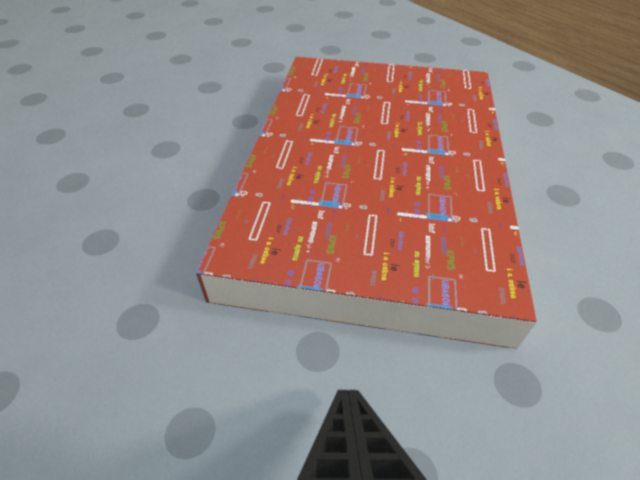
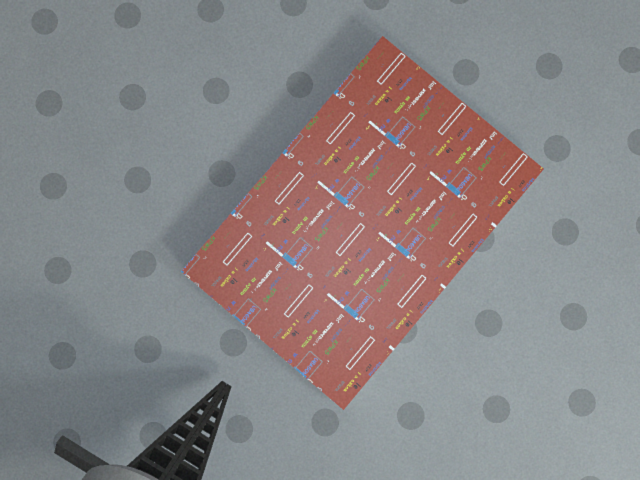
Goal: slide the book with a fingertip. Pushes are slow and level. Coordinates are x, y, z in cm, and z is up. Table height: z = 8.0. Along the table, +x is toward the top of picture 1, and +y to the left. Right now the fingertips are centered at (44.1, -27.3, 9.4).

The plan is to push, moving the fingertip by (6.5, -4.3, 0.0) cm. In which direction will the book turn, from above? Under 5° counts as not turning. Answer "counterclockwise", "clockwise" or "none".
counterclockwise

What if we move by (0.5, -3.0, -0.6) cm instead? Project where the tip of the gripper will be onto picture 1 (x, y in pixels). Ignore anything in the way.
(424, 389)

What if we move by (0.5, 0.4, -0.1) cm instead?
(335, 384)
